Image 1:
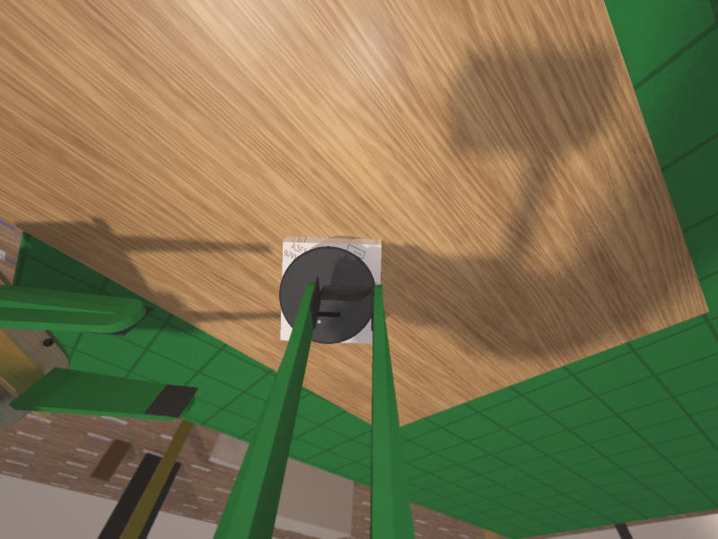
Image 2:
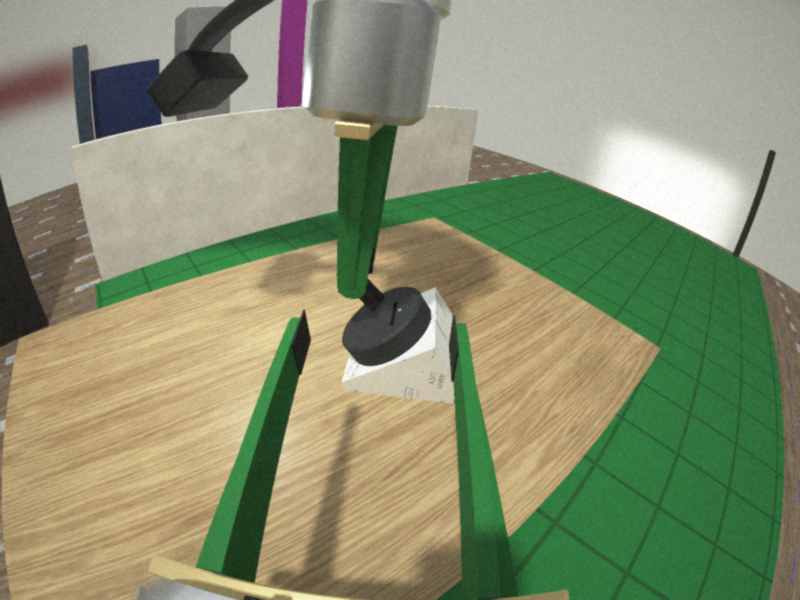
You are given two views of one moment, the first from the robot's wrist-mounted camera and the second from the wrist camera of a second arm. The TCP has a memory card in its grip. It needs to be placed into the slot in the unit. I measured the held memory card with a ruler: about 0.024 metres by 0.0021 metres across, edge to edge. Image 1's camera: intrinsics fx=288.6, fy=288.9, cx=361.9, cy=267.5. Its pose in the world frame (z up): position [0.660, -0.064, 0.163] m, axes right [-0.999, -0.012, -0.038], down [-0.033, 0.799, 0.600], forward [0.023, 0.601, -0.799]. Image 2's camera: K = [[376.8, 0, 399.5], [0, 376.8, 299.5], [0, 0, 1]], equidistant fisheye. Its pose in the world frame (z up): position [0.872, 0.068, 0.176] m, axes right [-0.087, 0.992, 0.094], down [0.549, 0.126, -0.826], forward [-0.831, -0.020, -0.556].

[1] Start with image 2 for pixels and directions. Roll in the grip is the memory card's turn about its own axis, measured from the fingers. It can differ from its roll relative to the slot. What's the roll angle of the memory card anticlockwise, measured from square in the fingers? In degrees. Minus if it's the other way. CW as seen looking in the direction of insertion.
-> +2
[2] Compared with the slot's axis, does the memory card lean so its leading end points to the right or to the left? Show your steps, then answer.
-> Leading end at (379, 304)
10 mm back along its center line: (368, 293)
If it were straight, that would be at (370, 292)
The difference has a component of 2.3 px to the left
At about 1.6 px/mm, that's 2.3 / 1.6 = 1.4 mm
Its rear end leans asin(1.4 / 10) = 8° that way, so its leading end points to the right
Answer: Right
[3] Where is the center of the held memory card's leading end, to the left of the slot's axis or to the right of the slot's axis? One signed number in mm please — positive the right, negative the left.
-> -4.1
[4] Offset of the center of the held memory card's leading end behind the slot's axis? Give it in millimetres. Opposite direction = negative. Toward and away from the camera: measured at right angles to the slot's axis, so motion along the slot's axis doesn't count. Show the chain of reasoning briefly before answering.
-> Image 2: leading end at (379, 304), slot at (393, 312)
Image 1: leading end at (338, 298), slot at (319, 314)
Let g be the gap along the axis, d the offset away from image 2's camera, and s the offset to the right in image 2
s ≈ -4.1 mm
In image 2 it looks 9.5 mm out along the axis: 0.89 g + 0.46 d = 9.5
In image 1 it looks -13.7 mm out along the axis: 0.24 g - 0.89 d + 0.38 s = -13.7
Solving: g = 3.2 mm, d = 14.5 mm
Answer: +14.5
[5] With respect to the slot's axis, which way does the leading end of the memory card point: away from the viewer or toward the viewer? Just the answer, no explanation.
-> Toward
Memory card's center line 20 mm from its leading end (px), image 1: (344, 292)
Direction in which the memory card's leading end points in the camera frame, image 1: [-0.24, 0.25, 0.94]
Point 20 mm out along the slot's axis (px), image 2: (375, 287)
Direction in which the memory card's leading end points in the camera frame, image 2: [0.68, 0.72, 0.11]
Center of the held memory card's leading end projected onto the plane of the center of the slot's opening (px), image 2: (382, 308)
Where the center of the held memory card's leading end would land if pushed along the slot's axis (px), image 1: (339, 298)
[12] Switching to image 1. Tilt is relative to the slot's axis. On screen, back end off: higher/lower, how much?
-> Higher, 16°
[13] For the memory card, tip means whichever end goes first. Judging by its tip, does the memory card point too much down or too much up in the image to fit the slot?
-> down
